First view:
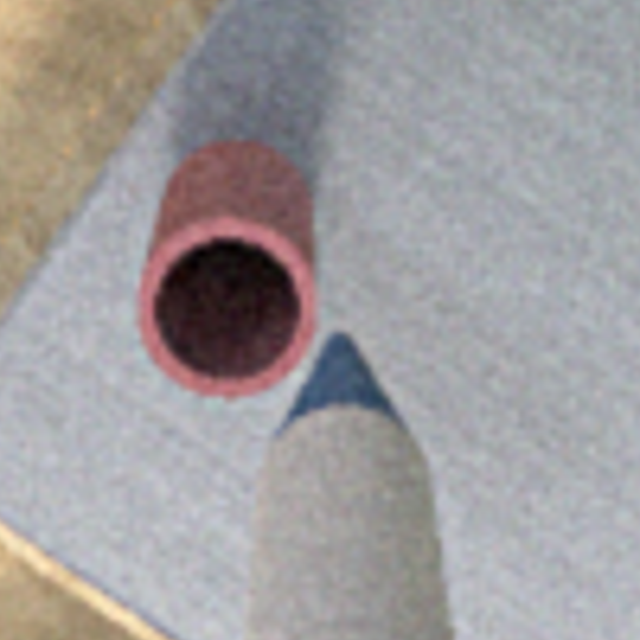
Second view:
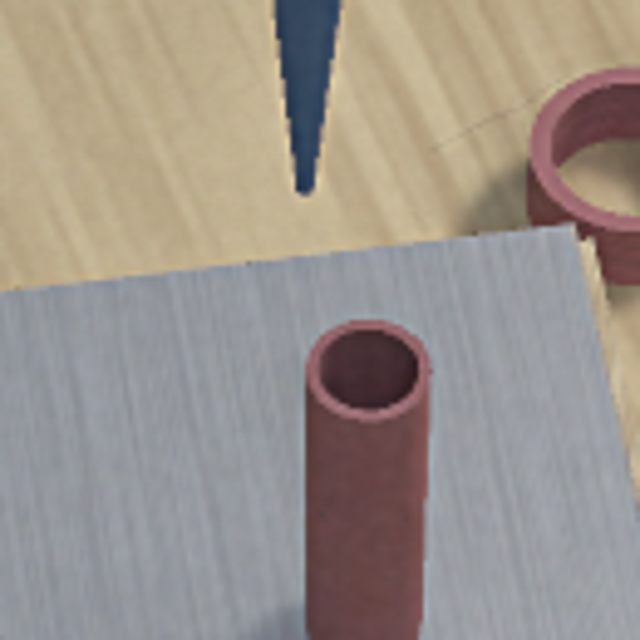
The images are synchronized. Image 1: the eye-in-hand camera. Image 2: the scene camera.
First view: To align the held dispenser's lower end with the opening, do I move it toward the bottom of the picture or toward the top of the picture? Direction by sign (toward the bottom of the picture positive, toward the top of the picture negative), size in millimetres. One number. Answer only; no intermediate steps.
2

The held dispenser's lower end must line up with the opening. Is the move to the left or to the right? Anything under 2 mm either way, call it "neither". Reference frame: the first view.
Left

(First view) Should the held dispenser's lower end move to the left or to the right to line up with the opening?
Left
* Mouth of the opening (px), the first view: (227, 309)
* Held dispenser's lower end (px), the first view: (339, 344)
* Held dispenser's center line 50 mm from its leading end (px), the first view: (344, 484)
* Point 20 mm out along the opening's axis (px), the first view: (222, 351)
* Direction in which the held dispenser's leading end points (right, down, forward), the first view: [0.00, -0.17, 0.98]
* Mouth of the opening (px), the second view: (368, 369)
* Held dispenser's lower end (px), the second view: (305, 188)
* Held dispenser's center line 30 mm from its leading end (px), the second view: (306, 21)
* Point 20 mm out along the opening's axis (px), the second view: (371, 268)
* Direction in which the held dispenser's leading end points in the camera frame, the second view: [-0.03, 0.49, 0.87]
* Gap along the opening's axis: 28 mm
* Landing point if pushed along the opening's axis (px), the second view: (304, 335)
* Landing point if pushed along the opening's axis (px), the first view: (335, 285)

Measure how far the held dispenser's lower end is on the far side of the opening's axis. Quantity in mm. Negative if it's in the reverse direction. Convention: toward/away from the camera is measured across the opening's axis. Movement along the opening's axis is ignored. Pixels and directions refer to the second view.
5

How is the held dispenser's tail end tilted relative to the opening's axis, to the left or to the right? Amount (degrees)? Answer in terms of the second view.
0°

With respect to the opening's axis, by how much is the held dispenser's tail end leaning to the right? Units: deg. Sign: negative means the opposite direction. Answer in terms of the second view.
0
